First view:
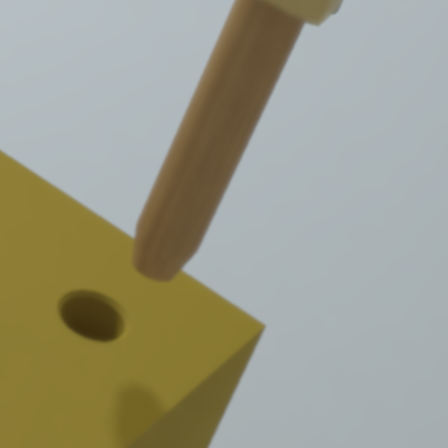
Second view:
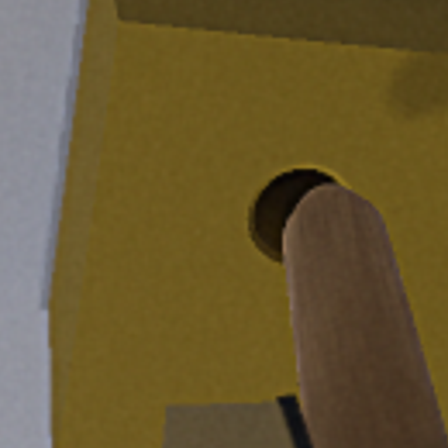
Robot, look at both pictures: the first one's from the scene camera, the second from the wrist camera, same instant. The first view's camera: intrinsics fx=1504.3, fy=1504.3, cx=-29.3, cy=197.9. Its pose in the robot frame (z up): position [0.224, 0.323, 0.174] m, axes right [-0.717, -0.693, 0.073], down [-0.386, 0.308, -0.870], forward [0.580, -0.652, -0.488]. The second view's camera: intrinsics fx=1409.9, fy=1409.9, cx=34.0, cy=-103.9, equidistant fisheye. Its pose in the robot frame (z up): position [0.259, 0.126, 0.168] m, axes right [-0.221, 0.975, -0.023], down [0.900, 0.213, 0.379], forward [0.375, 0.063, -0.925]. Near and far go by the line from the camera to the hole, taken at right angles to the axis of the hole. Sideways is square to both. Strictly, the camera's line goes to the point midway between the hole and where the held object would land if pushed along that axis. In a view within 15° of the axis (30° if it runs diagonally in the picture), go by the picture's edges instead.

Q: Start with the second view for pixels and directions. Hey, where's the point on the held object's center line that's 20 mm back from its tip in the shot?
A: (349, 311)
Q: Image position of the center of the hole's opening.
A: (302, 215)
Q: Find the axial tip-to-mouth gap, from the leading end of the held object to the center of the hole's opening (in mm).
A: 13.0
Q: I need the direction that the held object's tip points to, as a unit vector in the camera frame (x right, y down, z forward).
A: [0.12, -0.17, 0.98]
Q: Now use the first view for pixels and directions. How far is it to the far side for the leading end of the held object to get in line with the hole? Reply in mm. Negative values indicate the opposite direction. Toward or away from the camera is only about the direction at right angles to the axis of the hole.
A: +1.3
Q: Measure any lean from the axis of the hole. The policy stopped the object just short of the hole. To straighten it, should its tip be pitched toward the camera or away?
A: Its tip should be pitched away from the camera.
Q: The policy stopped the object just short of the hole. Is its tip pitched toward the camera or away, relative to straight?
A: Its tip is pitched toward the camera.
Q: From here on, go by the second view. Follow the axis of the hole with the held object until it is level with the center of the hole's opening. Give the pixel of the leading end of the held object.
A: (304, 165)
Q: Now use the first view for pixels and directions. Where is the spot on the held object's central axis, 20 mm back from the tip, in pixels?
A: (205, 152)
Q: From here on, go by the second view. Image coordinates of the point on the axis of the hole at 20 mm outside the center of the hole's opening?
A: (341, 303)
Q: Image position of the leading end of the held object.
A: (329, 215)
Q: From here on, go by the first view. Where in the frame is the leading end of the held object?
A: (152, 268)
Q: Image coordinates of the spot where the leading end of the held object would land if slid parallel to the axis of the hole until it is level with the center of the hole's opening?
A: (126, 334)
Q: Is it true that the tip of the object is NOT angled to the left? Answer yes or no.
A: no
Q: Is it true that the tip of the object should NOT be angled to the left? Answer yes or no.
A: yes
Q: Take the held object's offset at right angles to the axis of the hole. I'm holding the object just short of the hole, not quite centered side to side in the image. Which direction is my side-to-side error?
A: Rightward.
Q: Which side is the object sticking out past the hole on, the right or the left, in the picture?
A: right
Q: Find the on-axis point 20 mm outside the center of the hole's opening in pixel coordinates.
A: (133, 211)
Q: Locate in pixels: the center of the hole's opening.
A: (94, 315)
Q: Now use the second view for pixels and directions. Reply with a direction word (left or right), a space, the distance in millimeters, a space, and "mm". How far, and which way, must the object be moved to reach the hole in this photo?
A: left 2.4 mm
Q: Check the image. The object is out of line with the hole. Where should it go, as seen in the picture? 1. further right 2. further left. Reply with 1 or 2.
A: 2
